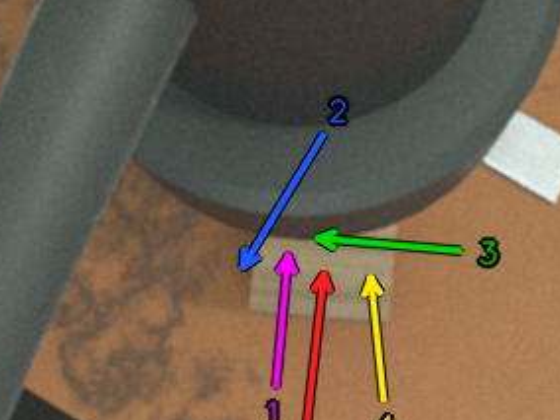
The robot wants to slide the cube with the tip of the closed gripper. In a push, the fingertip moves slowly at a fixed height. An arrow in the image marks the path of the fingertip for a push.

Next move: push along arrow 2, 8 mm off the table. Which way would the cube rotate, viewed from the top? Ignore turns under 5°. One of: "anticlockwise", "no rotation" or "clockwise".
anticlockwise
